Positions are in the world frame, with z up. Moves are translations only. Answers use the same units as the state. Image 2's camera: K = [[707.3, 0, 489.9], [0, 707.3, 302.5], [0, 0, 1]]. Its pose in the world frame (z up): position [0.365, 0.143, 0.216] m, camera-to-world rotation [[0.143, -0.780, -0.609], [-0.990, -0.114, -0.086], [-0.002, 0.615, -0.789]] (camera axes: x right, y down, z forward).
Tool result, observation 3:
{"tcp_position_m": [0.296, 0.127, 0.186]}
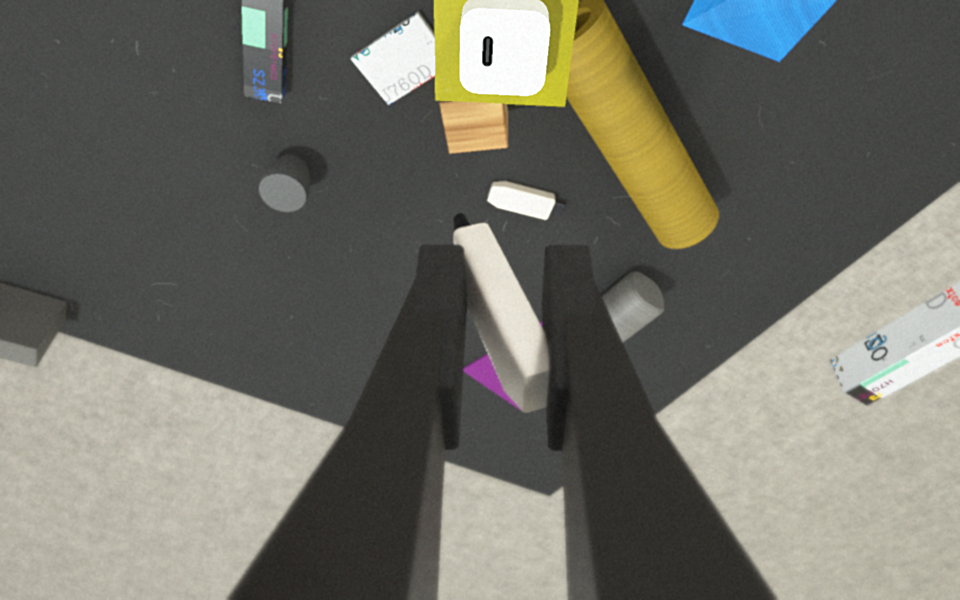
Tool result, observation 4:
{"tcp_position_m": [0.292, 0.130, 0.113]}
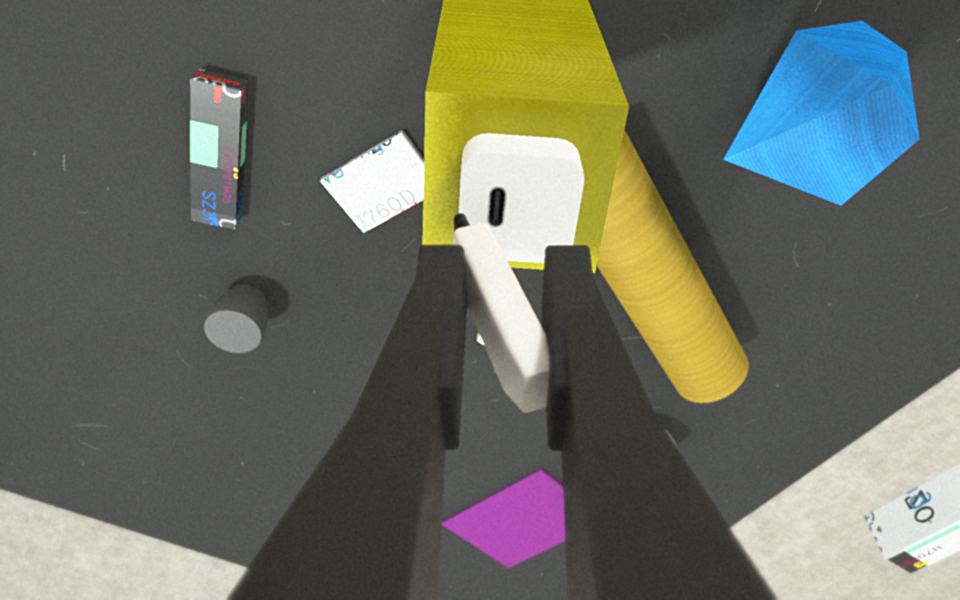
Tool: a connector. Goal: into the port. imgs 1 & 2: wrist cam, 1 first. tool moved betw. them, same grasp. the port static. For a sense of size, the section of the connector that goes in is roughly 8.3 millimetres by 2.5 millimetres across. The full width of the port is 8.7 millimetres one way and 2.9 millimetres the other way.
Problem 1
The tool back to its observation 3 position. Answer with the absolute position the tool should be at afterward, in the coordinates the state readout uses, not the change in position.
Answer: [0.296, 0.127, 0.186]
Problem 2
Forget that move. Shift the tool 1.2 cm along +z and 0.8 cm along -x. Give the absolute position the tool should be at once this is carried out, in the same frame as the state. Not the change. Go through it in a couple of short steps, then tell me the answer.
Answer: Now at [0.292, 0.130, 0.113]
Move by [-0.008, 0.000, 0.012]
x: 0.292 - 0.008 = 0.284
y: 0.130 + 0.000 = 0.130
z: 0.113 + 0.012 = 0.125
Answer: [0.284, 0.130, 0.125]
